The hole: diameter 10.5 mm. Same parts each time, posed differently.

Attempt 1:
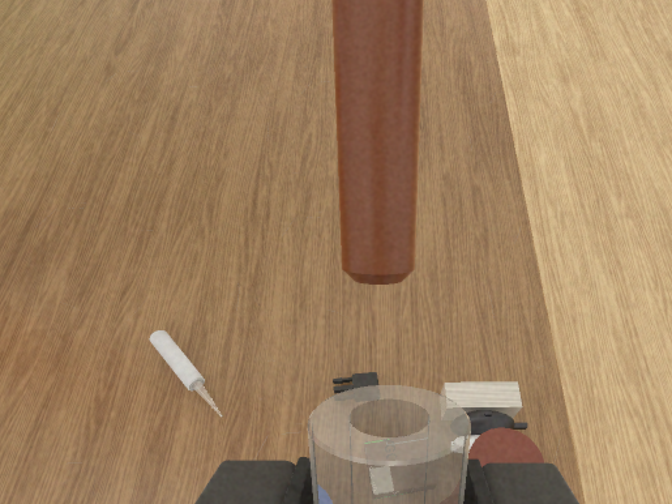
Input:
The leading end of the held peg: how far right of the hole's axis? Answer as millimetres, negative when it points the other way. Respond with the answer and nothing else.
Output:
-1.4

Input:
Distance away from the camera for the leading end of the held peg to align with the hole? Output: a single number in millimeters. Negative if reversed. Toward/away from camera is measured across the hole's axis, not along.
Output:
-2.4

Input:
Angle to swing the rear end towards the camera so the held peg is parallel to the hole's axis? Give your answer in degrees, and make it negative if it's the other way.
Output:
0
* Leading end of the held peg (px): (378, 279)

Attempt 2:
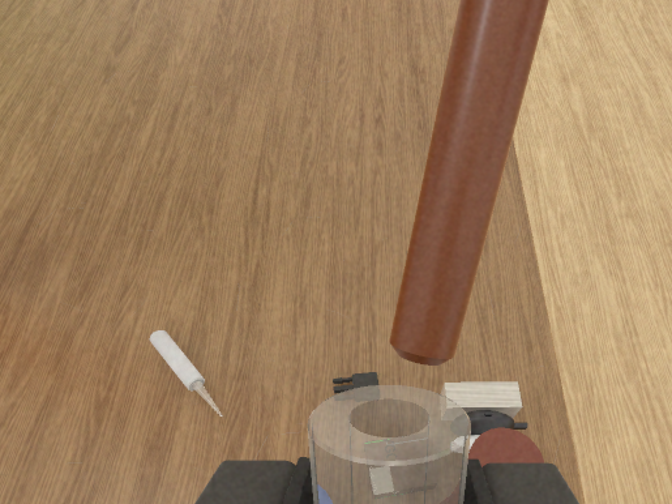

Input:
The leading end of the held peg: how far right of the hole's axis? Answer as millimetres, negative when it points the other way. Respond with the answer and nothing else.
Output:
3.7

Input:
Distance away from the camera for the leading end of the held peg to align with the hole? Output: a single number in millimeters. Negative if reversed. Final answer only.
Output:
-2.5

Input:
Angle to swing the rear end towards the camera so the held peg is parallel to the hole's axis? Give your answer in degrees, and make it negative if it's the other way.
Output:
6
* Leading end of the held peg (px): (419, 357)

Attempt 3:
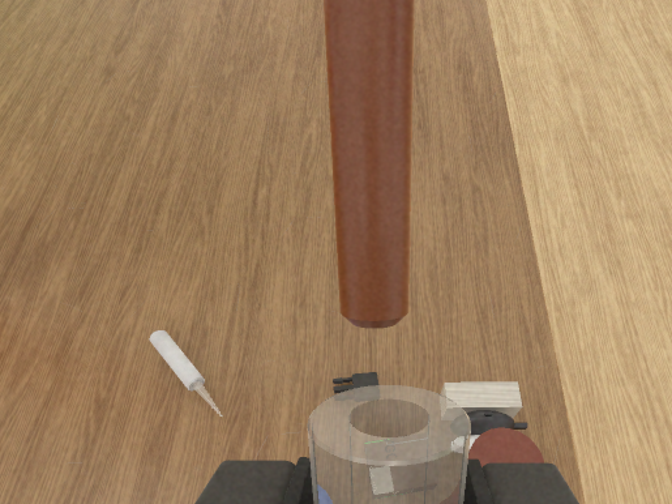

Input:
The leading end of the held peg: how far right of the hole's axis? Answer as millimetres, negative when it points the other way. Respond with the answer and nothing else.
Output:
-1.9

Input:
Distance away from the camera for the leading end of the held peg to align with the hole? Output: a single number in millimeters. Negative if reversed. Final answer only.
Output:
-3.4

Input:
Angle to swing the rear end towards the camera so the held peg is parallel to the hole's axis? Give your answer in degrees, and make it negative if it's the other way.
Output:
-1
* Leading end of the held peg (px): (374, 321)

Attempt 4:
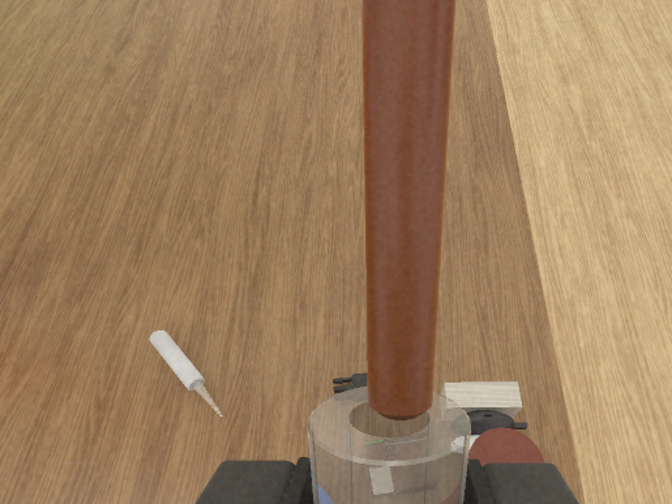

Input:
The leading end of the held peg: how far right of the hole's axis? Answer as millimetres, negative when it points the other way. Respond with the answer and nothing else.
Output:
1.4

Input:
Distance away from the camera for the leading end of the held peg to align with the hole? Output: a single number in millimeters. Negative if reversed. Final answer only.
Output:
-1.0

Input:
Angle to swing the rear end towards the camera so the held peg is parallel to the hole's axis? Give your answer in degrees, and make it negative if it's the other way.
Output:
0
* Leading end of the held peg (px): (399, 409)

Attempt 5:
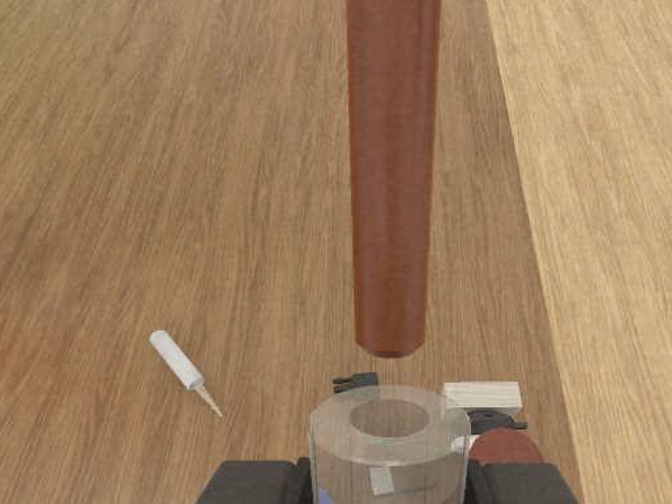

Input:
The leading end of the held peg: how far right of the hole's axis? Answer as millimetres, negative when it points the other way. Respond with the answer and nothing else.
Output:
0.0

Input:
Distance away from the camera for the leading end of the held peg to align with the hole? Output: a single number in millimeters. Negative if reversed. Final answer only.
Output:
0.0

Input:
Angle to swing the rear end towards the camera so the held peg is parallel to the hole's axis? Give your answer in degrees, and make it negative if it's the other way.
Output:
0
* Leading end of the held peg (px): (390, 350)

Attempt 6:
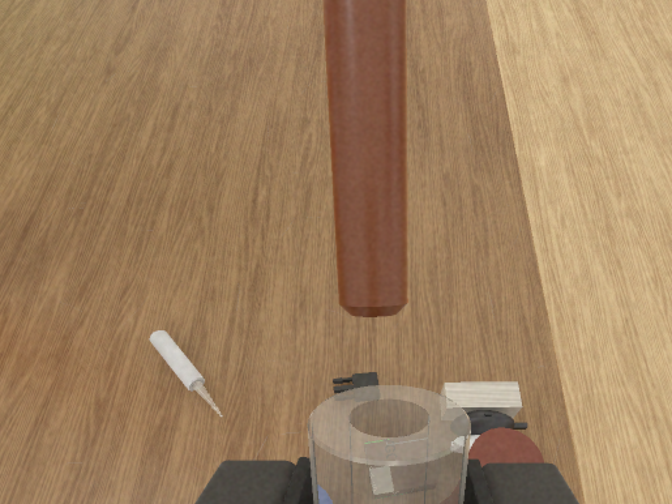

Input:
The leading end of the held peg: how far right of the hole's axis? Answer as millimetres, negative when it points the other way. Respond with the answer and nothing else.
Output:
-2.0

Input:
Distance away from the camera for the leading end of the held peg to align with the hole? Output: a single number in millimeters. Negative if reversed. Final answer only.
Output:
-3.2

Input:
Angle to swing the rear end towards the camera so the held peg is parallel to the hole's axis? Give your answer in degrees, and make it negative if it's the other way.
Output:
8
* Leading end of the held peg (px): (373, 314)

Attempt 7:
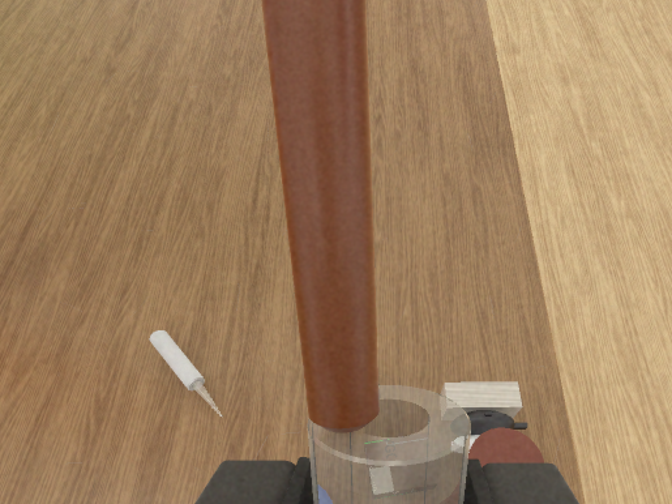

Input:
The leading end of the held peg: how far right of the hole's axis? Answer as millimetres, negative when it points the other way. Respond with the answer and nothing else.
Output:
-5.6

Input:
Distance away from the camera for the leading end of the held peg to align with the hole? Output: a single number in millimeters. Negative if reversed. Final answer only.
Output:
3.0

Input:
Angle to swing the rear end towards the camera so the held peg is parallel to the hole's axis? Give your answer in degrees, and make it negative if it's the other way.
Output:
0
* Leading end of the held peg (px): (344, 420)

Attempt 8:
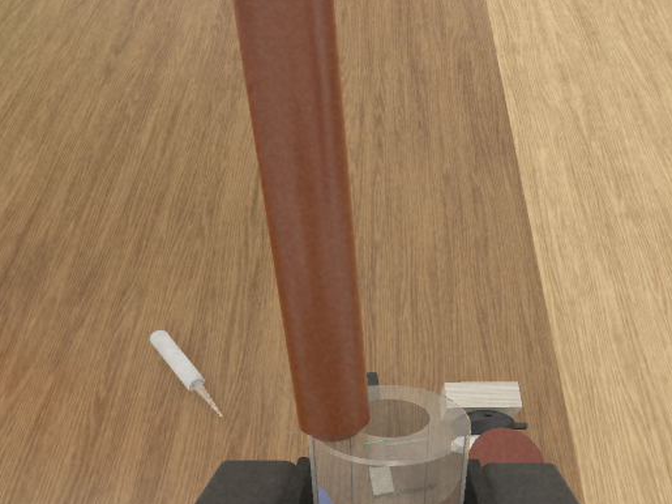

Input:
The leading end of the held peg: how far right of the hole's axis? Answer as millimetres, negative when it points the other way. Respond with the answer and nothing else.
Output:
-6.7

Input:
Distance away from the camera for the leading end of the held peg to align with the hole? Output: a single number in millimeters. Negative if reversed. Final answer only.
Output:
4.0

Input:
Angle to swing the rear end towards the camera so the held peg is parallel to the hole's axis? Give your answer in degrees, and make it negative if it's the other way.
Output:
4
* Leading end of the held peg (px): (336, 430)
